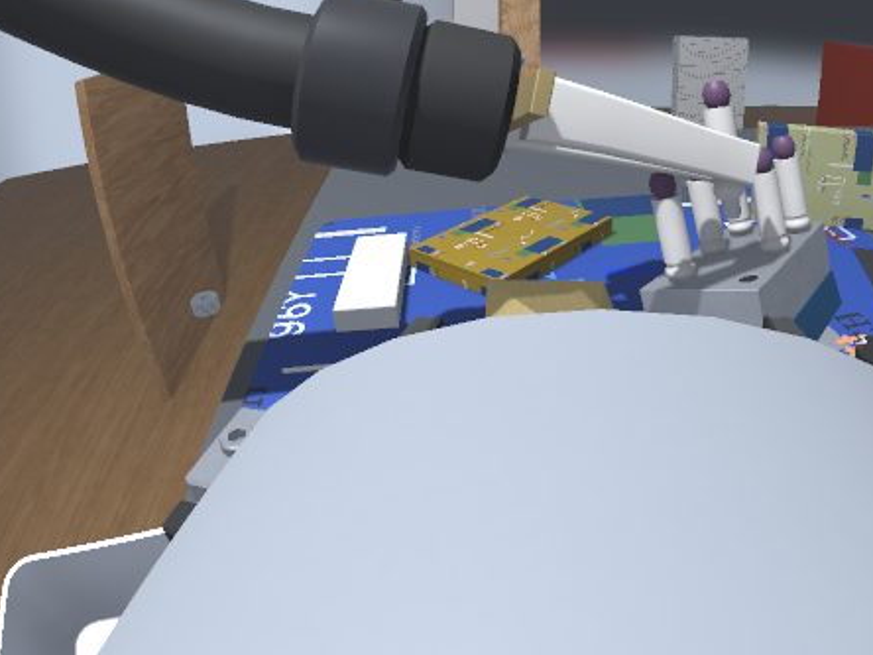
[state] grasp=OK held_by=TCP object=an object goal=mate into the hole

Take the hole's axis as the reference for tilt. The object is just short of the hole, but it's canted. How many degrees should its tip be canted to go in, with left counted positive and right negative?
-4°
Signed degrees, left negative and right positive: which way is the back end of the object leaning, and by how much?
+4°
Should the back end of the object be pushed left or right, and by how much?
Left, 4°
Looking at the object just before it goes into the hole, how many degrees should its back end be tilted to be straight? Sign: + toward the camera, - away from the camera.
+5°
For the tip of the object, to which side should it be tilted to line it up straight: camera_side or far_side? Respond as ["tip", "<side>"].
["tip", "far_side"]
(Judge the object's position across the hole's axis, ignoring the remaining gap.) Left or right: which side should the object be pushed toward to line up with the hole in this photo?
right
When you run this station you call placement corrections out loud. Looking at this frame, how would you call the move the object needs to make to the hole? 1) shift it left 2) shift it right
2
